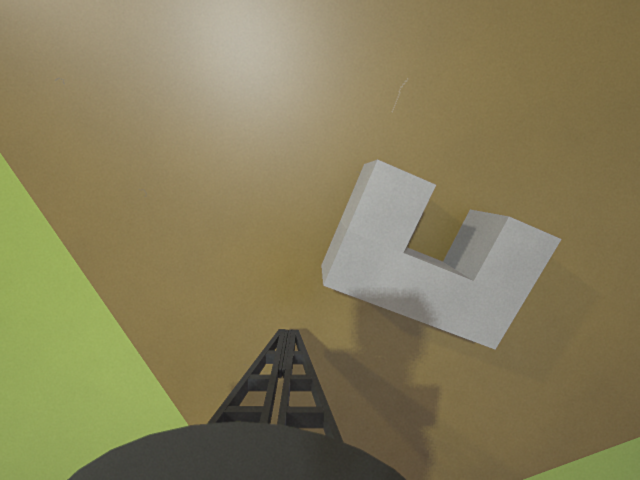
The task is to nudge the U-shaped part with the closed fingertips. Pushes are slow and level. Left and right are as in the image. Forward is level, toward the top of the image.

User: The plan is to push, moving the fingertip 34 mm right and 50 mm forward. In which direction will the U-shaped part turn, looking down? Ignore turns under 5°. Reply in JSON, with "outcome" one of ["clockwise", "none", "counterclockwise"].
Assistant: {"outcome": "clockwise"}
